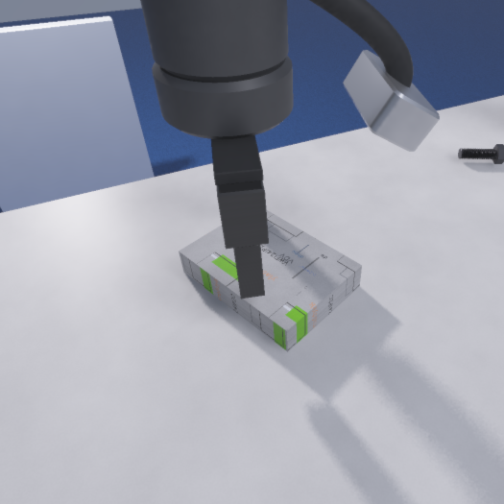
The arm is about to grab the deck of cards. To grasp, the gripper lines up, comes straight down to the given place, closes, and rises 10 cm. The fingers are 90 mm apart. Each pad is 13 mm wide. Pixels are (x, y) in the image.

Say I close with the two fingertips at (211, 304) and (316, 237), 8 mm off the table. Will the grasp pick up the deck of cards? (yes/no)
yes
